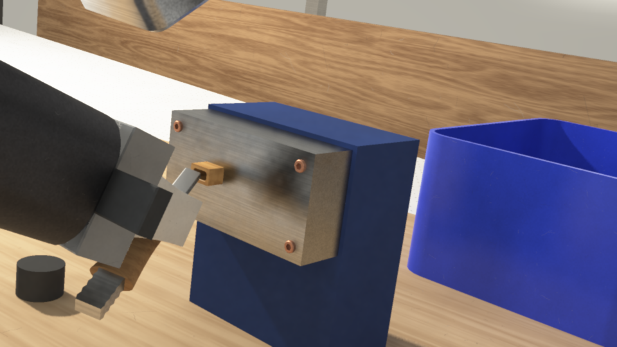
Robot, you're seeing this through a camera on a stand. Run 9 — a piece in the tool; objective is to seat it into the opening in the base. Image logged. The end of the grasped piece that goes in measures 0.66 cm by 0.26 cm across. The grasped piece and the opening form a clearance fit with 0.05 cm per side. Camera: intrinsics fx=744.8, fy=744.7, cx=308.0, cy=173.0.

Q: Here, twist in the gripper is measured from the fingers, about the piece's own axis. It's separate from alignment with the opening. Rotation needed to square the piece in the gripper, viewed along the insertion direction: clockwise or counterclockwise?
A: Counterclockwise

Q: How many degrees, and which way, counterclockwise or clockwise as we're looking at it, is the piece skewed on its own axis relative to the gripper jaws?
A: 23 degrees clockwise

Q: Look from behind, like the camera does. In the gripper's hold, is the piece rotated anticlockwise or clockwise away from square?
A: It's rotated clockwise by 23 degrees.

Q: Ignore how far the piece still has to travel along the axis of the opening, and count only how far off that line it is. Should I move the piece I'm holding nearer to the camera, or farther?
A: I should move it nearer.

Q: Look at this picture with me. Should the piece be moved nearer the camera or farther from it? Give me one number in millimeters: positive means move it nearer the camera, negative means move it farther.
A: +1.3 mm

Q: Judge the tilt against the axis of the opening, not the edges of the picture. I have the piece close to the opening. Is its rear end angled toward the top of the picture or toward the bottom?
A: Bottom

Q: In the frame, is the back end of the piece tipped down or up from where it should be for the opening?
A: down

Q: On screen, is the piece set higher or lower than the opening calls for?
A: higher

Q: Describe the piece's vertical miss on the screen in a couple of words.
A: Too far up

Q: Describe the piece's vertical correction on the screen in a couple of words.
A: Move it down

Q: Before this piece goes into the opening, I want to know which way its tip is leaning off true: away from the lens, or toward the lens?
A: Away from the lens

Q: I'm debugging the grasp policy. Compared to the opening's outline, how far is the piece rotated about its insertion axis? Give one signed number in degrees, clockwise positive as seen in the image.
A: 18°
